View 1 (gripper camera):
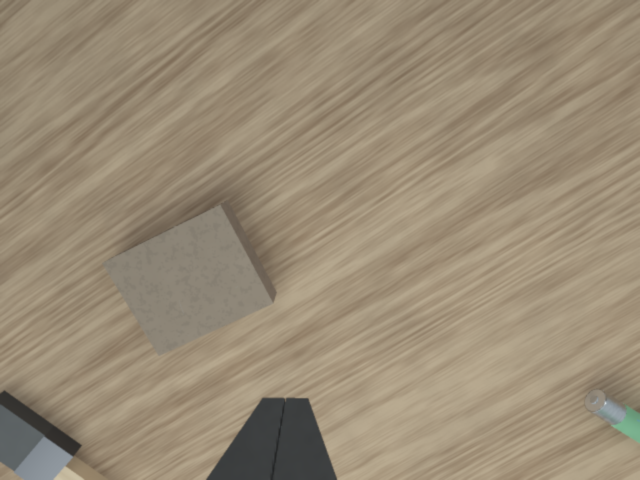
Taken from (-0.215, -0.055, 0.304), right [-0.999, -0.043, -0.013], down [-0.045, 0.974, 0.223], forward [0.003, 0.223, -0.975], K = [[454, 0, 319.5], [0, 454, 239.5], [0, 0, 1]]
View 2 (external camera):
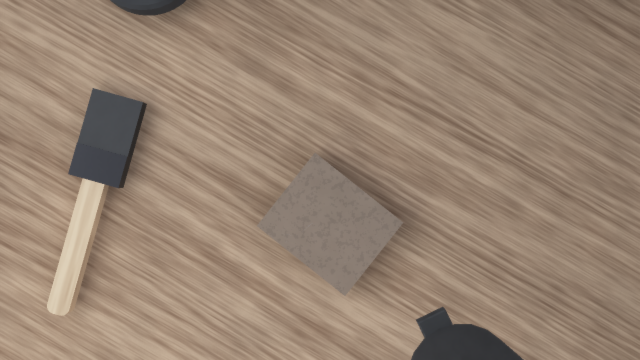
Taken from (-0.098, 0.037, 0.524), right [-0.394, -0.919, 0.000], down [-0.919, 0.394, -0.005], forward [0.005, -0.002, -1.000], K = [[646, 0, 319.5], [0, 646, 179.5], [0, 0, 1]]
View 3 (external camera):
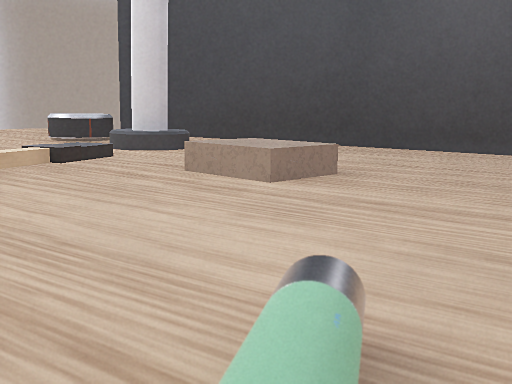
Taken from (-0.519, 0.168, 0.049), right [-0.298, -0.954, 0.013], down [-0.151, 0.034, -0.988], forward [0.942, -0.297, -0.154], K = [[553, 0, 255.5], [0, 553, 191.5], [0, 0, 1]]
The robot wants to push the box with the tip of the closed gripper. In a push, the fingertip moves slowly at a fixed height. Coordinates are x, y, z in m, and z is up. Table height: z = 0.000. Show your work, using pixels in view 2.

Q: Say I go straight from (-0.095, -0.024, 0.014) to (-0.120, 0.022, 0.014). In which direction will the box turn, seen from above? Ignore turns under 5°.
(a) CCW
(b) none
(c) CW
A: Center of mass: (329, 223)
Path: (390, 149) to (348, 201)
Looking along the push, its line passes 0.001 m left of the center of mass.
That leaves almost no lever to turn it.
Answer: b
